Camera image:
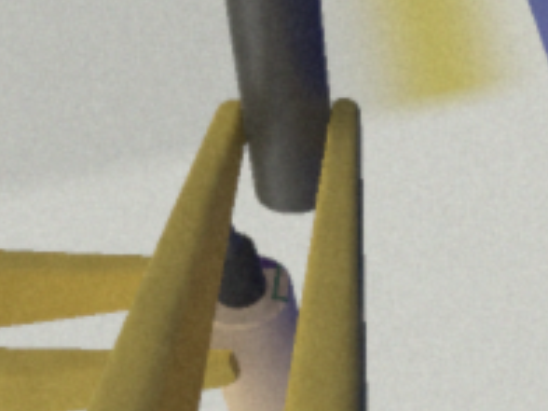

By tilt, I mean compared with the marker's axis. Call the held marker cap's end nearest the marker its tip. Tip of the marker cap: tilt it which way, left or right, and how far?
3° to the right

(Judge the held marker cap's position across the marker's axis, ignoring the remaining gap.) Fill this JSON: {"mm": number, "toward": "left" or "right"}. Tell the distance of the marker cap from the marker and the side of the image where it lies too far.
{"mm": 11.7, "toward": "right"}

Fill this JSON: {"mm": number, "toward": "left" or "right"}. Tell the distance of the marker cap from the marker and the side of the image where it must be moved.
{"mm": 11.7, "toward": "left"}

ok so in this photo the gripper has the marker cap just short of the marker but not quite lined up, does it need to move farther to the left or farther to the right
farther to the left
